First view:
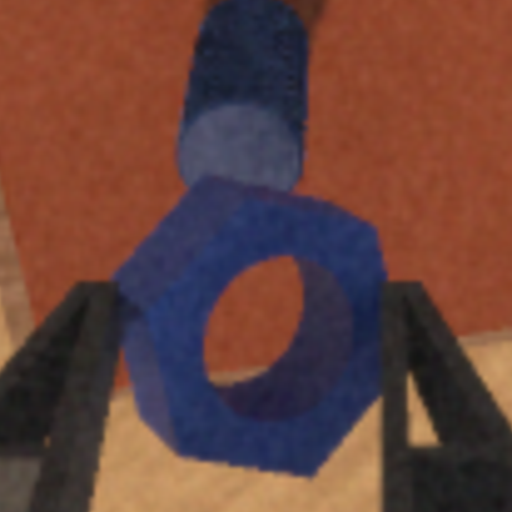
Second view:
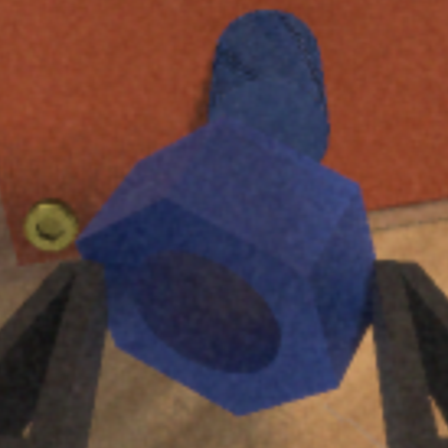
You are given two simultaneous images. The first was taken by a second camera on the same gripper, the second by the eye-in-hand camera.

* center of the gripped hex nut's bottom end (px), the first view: (233,305)
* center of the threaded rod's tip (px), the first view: (239,159)
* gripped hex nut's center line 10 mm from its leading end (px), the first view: (279,338)
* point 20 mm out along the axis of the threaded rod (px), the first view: (224,285)
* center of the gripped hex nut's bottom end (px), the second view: (261,224)
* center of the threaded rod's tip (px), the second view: (268,136)
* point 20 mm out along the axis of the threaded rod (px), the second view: (270,231)
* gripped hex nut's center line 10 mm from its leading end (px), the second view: (205,312)
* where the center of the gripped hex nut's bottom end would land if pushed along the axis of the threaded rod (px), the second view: (260,125)
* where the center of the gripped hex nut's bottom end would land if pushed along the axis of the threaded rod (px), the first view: (247,170)
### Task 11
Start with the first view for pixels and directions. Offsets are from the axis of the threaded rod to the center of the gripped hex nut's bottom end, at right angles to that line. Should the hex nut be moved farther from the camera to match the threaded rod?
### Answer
No
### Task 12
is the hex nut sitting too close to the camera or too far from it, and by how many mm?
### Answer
too far from the camera, 1.1 mm
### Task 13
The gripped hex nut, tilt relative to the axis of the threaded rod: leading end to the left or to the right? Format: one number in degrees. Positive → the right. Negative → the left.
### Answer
-22
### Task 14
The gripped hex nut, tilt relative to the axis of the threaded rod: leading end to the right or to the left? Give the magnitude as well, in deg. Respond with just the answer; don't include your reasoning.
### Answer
22 deg left
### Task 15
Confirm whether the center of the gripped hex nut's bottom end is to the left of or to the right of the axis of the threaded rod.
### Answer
right
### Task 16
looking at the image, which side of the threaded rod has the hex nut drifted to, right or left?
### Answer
right
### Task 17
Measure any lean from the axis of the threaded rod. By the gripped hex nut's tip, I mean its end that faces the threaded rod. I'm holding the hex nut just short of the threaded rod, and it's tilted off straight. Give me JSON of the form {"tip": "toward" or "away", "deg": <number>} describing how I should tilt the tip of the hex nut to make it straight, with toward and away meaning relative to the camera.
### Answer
{"tip": "toward", "deg": 21}
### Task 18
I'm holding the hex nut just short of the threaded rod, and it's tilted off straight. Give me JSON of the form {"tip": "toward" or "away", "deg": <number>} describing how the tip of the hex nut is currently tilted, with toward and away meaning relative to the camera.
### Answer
{"tip": "away", "deg": 21}
